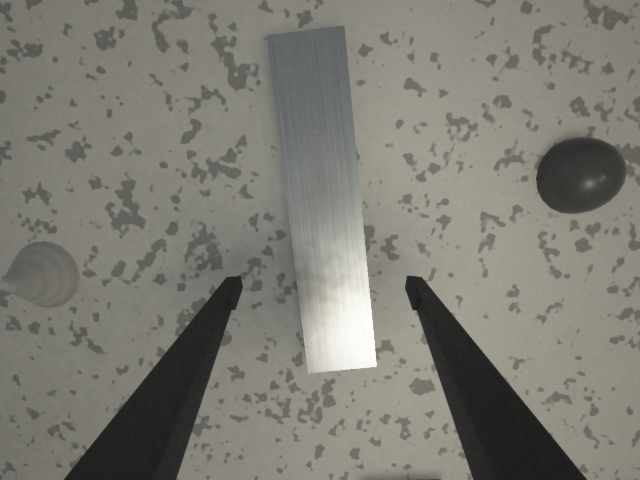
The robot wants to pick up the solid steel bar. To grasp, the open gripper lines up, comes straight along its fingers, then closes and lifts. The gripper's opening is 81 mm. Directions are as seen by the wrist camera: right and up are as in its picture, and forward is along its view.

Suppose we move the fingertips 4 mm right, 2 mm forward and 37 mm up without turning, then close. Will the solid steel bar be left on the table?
Yes.

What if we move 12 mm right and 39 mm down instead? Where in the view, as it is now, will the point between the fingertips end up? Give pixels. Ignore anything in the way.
(347, 360)

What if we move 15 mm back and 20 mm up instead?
(324, 240)

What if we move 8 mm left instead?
(307, 281)

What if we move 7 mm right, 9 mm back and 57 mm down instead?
(338, 405)

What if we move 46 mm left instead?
(230, 281)

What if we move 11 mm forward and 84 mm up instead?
(323, 119)

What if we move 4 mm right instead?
(332, 281)

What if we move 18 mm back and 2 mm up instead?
(324, 281)
